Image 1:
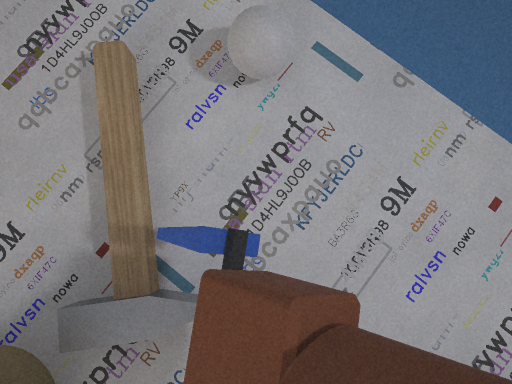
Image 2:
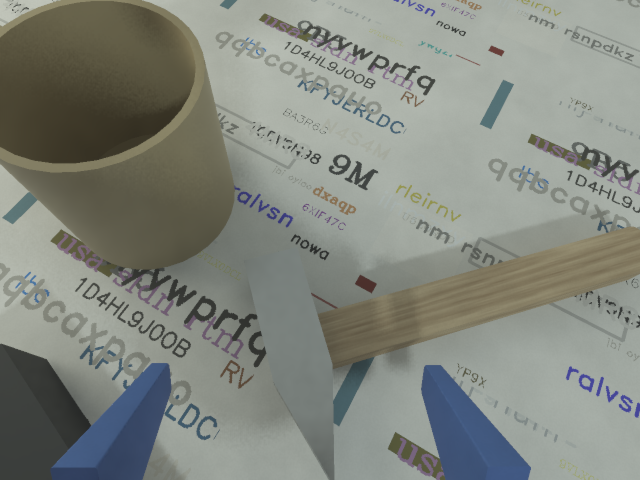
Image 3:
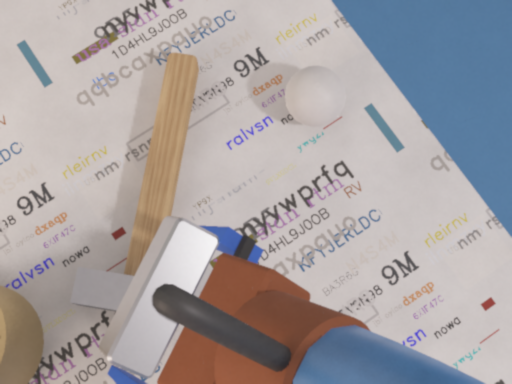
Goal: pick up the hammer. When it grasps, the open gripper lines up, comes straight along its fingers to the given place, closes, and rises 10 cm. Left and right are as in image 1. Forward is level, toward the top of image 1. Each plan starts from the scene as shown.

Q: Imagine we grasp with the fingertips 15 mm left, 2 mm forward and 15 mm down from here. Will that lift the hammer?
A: Yes

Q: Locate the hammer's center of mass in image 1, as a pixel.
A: (131, 299)

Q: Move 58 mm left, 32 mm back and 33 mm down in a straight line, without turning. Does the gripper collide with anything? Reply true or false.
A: true

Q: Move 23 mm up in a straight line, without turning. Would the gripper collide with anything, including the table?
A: No.

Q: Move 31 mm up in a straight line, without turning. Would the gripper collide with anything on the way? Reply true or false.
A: false
